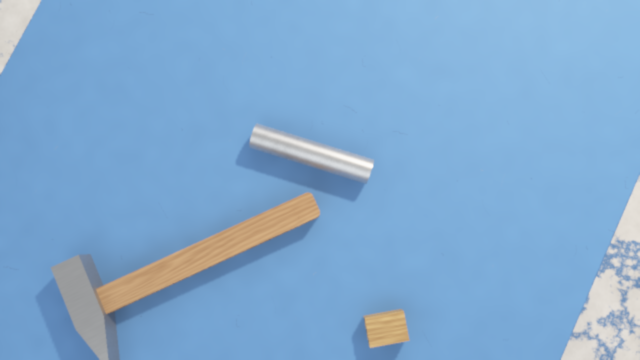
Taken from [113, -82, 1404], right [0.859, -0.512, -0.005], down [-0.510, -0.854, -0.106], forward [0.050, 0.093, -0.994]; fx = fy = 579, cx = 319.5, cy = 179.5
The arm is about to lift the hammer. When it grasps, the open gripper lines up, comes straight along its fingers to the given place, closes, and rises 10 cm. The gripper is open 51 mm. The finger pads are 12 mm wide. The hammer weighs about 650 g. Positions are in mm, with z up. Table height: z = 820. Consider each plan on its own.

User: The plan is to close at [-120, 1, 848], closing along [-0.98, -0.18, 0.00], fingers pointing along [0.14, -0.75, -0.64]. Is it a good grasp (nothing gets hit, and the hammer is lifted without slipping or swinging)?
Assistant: No.

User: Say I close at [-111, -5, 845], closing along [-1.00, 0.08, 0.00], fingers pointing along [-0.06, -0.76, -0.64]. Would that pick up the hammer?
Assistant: Yes.
